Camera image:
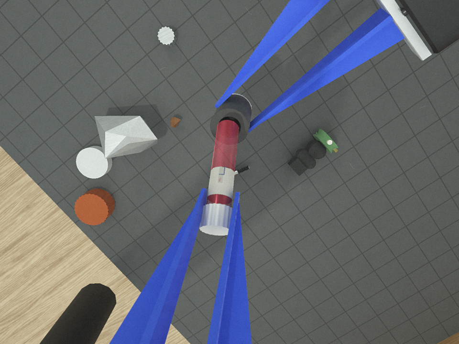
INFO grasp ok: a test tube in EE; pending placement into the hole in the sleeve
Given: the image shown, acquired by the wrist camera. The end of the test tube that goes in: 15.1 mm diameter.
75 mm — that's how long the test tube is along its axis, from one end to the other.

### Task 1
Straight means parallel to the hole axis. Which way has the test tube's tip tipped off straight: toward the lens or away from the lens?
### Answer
Toward the lens, by 28°.

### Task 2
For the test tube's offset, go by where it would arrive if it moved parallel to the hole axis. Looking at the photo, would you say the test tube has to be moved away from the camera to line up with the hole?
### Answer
Yes

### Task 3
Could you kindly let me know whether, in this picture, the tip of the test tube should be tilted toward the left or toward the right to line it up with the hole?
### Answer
The tip should be tilted toward the right.

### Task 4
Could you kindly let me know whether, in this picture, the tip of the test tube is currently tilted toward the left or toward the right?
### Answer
The tip is tilted toward the left.

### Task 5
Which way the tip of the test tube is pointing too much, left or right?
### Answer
It points too much to the left.
